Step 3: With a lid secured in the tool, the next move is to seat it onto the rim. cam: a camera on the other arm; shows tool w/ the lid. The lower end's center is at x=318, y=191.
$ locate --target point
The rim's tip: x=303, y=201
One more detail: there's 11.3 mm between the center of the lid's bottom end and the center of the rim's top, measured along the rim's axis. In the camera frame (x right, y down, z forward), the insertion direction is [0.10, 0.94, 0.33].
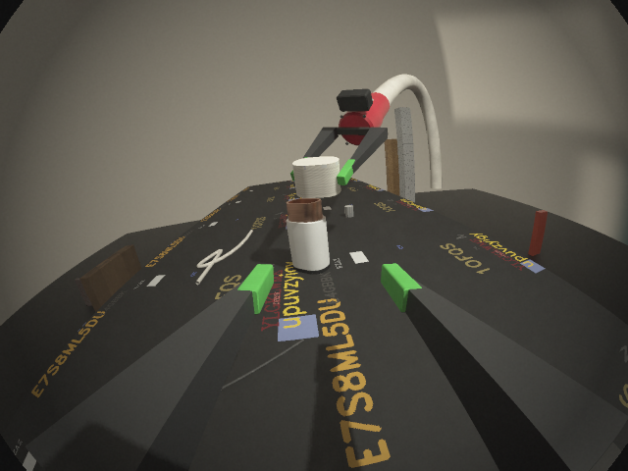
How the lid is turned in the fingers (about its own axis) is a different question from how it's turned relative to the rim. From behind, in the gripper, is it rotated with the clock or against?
against

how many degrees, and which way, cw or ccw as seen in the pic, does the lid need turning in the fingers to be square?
25° cw

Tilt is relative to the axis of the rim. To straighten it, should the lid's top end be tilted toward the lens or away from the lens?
Away from the lens, 12 degrees.

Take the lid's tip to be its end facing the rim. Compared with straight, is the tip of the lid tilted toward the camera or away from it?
The tip is tilted 12° away from the camera.

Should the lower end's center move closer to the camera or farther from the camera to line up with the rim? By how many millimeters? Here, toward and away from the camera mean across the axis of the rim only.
Unclear from this view: somewhere between 1 mm closer and 24 mm farther. A closer look or another angle would help.

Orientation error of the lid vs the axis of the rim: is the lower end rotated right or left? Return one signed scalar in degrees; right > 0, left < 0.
0

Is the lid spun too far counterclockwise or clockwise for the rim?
Counterclockwise

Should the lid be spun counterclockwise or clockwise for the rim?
Clockwise

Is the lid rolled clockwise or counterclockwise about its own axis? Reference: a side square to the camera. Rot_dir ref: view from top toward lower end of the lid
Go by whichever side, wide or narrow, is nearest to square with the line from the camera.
Clockwise

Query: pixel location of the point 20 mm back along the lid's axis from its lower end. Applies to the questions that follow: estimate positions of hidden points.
x=317, y=174

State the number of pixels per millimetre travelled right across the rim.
0.9

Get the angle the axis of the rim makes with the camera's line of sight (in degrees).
79

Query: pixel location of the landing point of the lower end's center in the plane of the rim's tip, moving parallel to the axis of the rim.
x=319, y=201
